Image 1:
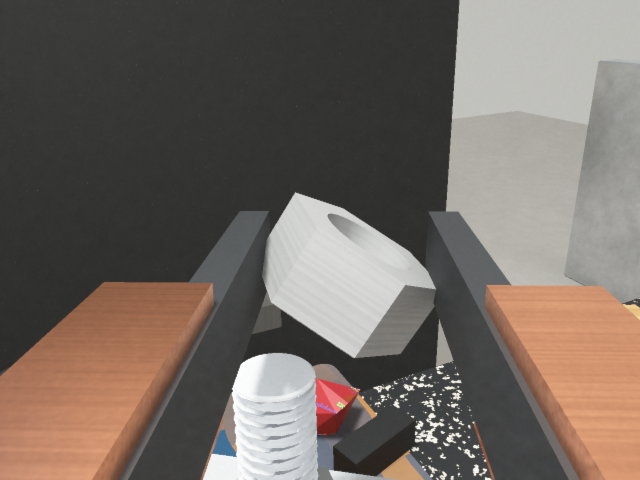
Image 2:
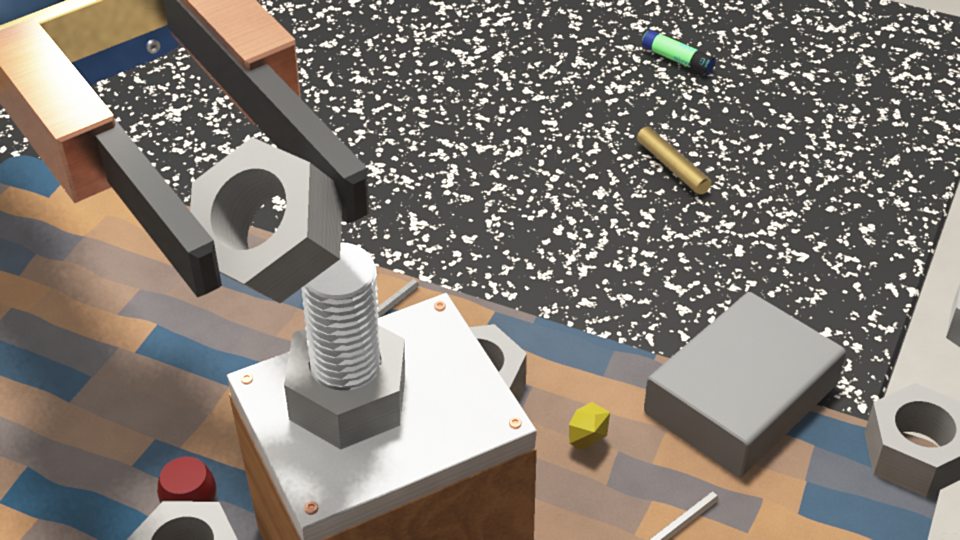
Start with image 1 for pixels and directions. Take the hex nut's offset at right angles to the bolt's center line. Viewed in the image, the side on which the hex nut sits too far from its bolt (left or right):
Right
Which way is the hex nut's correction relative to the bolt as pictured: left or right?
Left
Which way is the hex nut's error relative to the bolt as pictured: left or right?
Right
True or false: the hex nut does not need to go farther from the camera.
False
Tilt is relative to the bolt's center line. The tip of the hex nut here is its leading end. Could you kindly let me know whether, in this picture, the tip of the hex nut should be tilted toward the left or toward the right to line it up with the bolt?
The tip should be tilted toward the right.
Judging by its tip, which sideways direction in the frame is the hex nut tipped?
Left
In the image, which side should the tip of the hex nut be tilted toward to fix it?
Right
